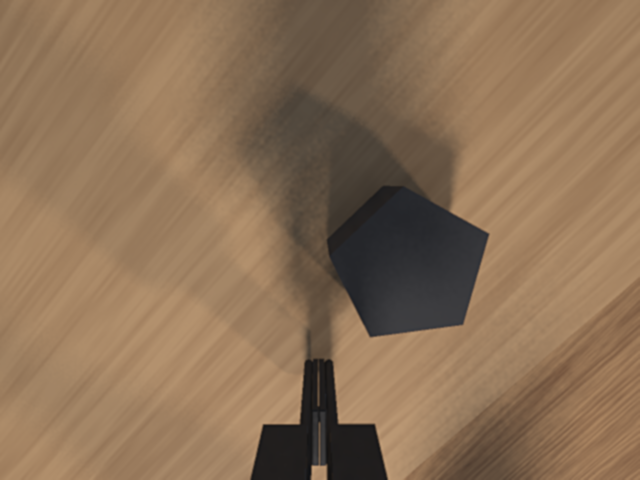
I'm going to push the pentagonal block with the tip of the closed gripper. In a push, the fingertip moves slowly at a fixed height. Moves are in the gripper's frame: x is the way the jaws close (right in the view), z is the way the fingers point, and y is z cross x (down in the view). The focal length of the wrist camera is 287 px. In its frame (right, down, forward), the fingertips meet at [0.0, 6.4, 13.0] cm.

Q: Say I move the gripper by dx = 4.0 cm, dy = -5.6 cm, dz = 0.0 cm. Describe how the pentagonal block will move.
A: It slides, and turns counterclockwise by about 15° (seen from above).
